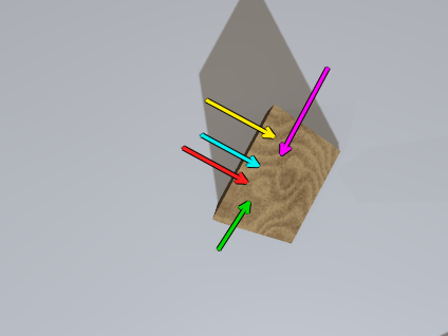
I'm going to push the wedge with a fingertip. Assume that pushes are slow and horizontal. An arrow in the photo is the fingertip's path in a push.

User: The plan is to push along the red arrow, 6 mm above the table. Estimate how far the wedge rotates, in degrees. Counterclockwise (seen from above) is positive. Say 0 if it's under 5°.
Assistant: 15
